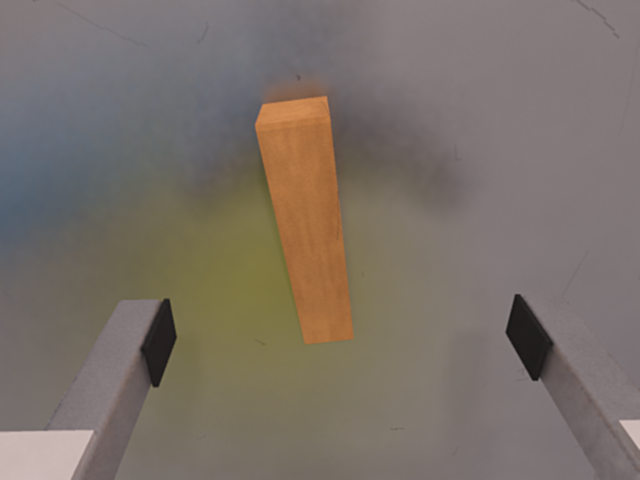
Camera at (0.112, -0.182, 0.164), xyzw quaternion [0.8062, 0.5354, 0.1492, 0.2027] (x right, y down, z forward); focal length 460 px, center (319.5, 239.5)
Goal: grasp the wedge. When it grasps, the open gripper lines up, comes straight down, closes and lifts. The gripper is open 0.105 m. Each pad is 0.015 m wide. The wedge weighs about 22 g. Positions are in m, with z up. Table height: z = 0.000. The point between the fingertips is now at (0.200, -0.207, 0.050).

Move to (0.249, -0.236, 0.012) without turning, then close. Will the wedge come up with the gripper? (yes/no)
no

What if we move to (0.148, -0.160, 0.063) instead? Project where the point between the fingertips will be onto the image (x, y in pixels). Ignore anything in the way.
(463, 110)

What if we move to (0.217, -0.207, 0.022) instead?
(354, 303)
